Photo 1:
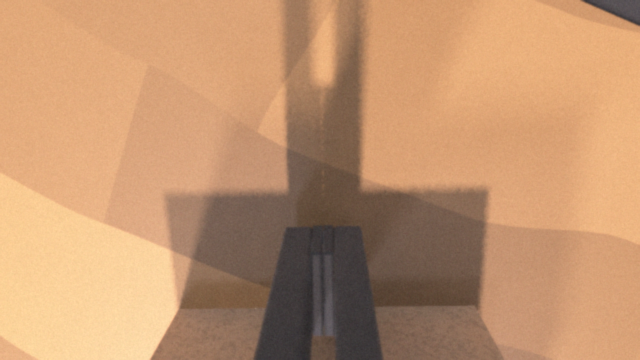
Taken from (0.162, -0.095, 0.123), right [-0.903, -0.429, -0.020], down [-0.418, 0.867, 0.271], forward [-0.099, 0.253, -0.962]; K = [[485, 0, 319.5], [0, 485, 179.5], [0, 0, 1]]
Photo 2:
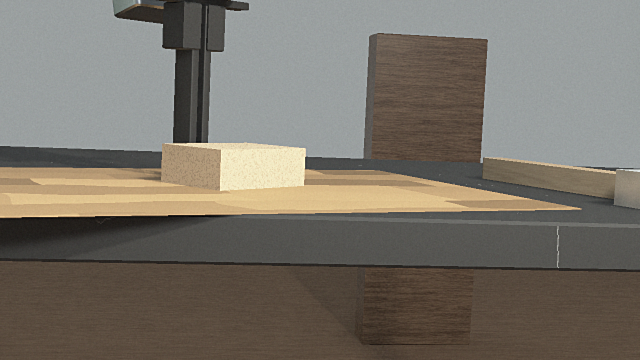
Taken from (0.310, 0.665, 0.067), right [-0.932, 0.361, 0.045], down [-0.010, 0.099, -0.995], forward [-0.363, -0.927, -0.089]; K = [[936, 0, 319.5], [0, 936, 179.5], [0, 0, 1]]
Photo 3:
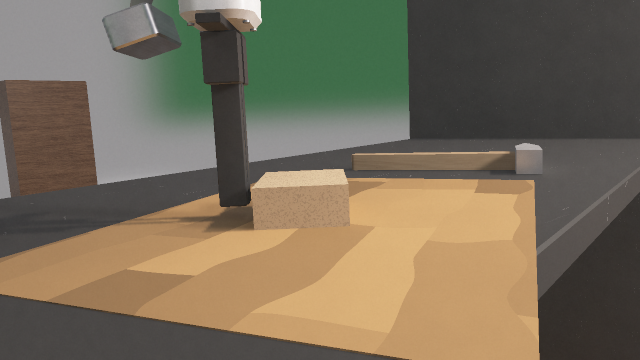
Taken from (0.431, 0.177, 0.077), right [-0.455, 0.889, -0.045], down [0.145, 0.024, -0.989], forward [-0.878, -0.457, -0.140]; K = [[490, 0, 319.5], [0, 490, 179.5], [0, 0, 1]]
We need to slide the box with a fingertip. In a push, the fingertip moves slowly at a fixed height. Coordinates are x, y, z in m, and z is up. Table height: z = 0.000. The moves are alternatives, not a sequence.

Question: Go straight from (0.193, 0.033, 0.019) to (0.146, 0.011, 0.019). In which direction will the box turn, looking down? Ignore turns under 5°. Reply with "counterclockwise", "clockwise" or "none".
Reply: none

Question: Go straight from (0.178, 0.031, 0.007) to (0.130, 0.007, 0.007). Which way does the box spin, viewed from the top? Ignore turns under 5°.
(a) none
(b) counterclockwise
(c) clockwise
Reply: a

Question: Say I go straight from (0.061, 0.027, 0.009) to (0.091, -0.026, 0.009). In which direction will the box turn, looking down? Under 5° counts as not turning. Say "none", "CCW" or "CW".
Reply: CCW

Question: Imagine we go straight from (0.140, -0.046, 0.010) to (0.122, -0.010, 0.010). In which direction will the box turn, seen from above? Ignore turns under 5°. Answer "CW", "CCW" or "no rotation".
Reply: no rotation
